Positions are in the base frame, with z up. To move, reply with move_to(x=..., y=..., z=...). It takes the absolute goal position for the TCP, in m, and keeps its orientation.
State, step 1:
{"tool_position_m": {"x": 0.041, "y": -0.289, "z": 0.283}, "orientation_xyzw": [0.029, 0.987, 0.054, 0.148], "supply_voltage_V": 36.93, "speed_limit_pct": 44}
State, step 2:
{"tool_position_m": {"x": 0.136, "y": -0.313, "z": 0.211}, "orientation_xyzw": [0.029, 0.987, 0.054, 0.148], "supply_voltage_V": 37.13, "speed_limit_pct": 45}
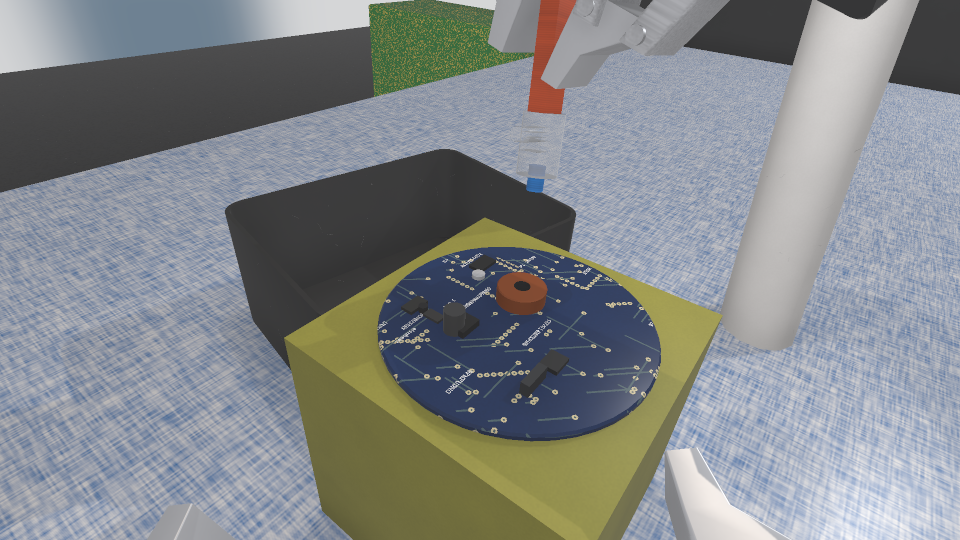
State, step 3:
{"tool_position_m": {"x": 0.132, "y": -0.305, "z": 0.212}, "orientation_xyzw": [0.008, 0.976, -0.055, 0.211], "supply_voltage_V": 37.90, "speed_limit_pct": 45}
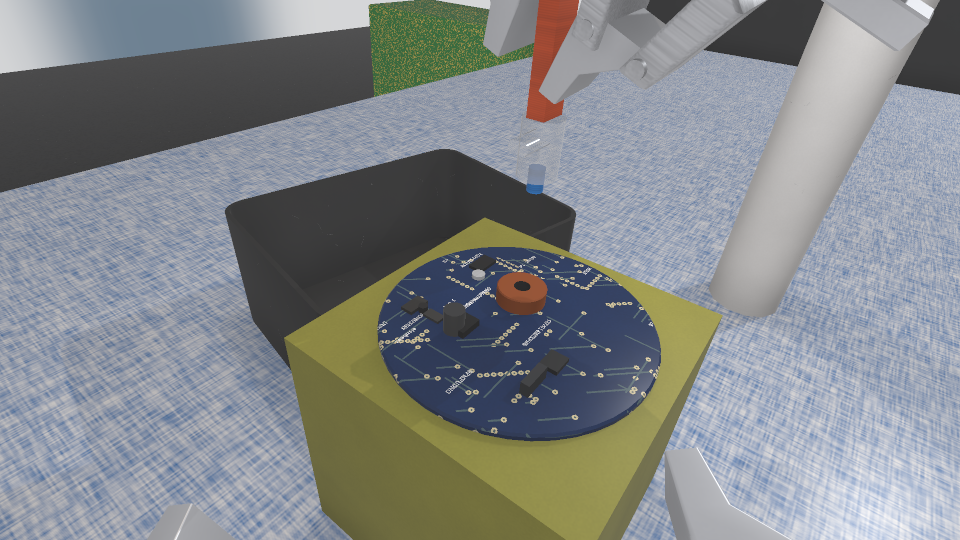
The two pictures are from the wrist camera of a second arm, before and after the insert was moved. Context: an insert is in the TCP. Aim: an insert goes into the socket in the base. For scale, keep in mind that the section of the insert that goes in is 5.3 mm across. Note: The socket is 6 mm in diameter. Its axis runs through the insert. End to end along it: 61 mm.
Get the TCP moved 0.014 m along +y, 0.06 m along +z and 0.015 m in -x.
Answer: move_to(x=0.117, y=-0.291, z=0.272)

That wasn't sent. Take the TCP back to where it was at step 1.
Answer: move_to(x=0.041, y=-0.289, z=0.283)

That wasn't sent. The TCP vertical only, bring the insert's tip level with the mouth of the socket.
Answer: move_to(x=0.132, y=-0.305, z=0.174)
